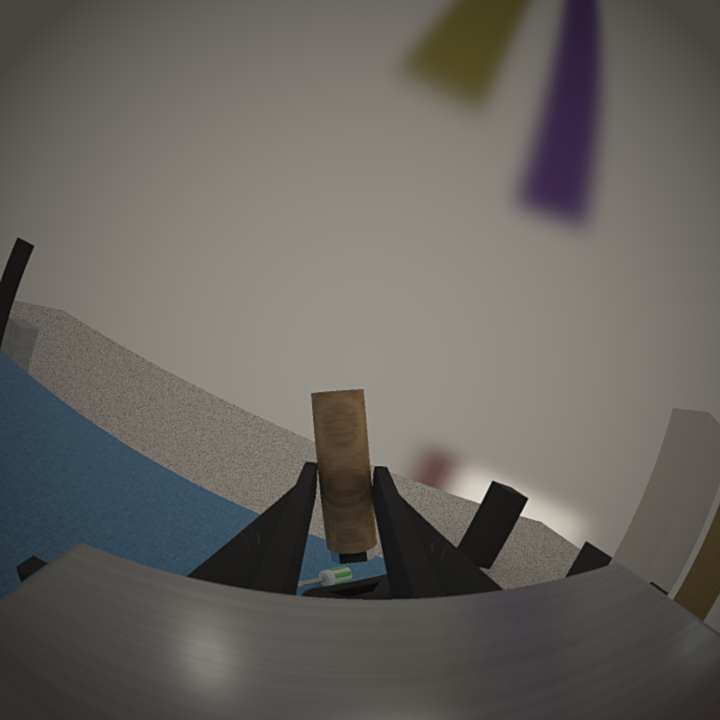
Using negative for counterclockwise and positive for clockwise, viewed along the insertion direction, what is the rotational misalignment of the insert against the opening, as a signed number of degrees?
+20°
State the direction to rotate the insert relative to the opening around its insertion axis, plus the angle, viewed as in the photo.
counterclockwise, 20°
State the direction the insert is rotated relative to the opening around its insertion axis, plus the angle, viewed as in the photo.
clockwise, 20°
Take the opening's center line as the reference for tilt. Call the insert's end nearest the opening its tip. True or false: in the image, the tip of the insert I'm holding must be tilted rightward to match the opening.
False
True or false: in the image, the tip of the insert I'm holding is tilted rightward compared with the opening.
True
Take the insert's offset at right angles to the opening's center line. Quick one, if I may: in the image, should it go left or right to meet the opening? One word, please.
right
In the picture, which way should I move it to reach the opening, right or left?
right
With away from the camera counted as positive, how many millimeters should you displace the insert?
-7 mm
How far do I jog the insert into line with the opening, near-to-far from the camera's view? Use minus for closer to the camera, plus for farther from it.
-7 mm
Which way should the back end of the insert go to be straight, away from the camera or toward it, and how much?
Toward the camera, 8 degrees.
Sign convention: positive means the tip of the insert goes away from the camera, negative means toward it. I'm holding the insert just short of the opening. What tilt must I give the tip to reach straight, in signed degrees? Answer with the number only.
8
